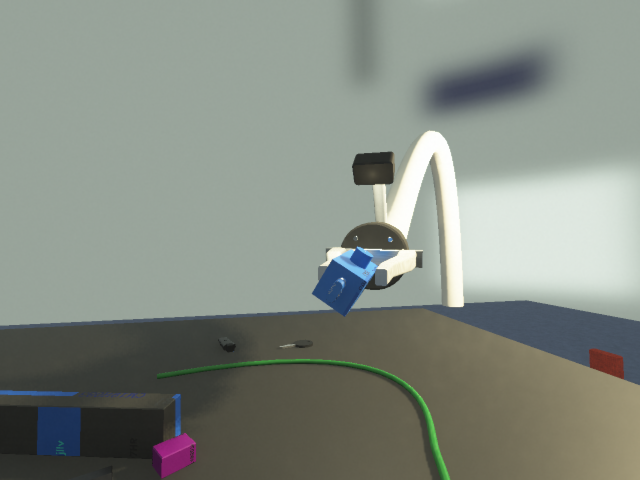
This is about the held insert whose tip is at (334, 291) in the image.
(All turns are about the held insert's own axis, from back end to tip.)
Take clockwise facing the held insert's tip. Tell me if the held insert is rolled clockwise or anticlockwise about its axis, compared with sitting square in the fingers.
clockwise

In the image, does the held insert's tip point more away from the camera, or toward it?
toward
